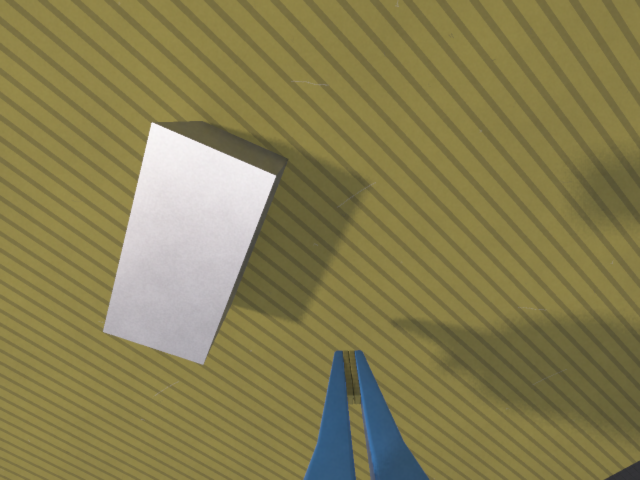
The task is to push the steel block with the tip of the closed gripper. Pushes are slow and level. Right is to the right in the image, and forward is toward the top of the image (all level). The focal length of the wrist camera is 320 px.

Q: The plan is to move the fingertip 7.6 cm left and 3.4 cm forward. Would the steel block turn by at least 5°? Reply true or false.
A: true

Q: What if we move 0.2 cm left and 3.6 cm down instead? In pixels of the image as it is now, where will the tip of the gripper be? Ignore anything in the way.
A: (339, 307)

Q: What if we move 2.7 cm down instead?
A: (343, 316)

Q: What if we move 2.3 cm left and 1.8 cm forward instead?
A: (294, 317)

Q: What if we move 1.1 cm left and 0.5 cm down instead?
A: (323, 345)

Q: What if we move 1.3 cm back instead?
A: (347, 377)

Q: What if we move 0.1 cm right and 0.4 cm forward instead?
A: (351, 346)

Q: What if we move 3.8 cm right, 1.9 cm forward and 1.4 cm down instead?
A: (430, 298)

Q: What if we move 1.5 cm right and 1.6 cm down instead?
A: (377, 330)
